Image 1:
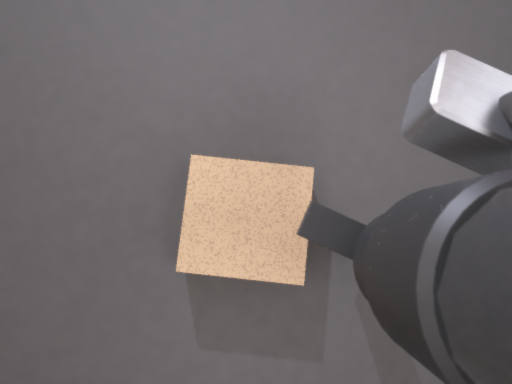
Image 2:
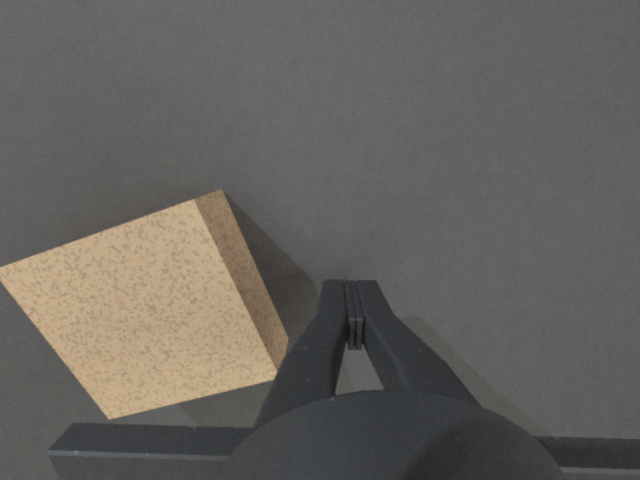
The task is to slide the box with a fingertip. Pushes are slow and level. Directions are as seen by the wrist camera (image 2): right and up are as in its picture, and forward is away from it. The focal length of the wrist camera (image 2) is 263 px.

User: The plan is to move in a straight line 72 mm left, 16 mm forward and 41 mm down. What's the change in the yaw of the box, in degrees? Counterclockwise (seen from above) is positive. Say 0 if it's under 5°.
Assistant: -35

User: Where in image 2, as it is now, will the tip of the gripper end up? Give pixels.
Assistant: (208, 365)

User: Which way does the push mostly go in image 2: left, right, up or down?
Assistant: left

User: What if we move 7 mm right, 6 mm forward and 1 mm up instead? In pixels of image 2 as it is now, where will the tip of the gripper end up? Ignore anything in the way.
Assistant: (361, 287)

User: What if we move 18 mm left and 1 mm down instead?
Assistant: (310, 295)

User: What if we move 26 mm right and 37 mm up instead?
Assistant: (406, 213)

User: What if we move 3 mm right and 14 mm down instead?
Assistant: (356, 324)
